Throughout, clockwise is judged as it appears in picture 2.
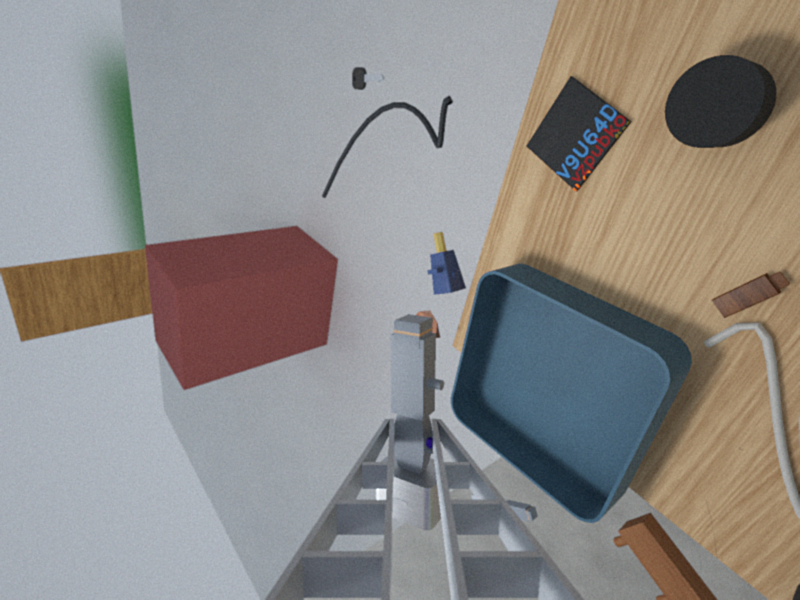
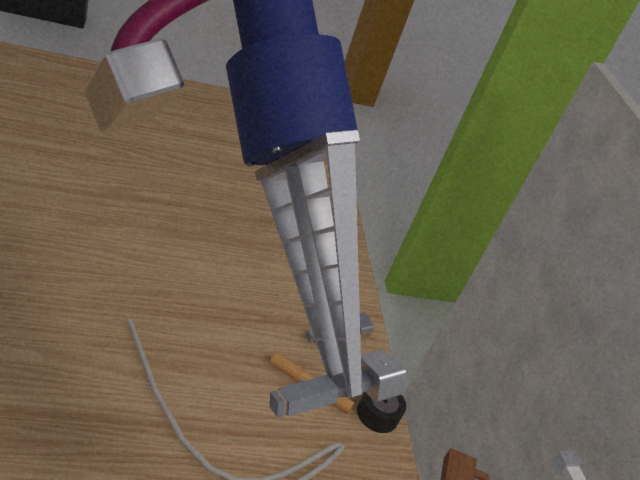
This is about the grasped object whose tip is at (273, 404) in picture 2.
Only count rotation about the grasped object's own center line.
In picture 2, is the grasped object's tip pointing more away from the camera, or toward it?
toward

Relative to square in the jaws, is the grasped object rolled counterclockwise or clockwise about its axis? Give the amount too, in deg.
30.9° clockwise

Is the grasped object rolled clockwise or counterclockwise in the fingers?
clockwise
